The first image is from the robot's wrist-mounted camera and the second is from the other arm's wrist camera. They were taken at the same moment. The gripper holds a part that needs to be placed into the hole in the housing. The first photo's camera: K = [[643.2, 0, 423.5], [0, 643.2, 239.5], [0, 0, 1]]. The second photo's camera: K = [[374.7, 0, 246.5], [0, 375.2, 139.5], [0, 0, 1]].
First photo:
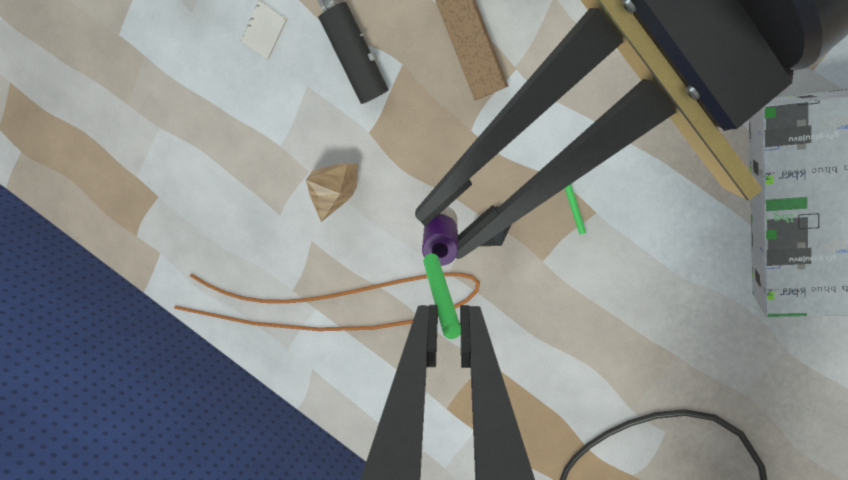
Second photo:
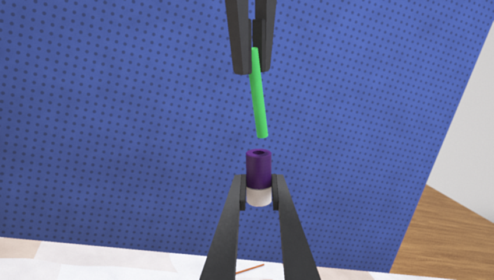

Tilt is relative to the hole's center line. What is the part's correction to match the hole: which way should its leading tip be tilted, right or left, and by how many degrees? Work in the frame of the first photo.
Right, 10 degrees
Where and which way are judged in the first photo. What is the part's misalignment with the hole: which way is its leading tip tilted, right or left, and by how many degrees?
Left, 10 degrees
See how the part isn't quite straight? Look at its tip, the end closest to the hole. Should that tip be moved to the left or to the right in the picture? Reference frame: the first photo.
Right
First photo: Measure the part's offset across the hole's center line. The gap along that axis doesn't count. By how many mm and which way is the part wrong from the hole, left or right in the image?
3 mm left
